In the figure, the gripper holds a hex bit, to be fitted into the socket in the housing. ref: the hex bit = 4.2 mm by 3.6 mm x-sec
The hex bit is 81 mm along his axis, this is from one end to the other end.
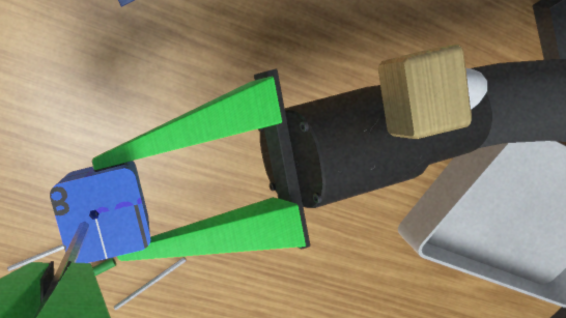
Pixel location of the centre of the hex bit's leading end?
[84, 226]
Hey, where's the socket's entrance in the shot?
[94, 214]
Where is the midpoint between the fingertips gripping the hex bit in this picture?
[61, 273]
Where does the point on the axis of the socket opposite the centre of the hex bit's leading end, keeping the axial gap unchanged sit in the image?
[86, 231]
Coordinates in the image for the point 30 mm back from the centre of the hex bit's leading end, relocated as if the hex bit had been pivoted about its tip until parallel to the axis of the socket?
[73, 249]
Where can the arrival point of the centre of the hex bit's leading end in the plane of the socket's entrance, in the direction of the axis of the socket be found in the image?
[91, 210]
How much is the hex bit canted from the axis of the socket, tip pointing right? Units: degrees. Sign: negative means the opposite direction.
0
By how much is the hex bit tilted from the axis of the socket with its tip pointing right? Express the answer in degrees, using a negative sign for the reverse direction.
0
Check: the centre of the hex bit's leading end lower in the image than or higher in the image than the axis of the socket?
higher
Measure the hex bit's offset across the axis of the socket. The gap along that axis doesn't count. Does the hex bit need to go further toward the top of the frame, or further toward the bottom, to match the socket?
Further toward the bottom
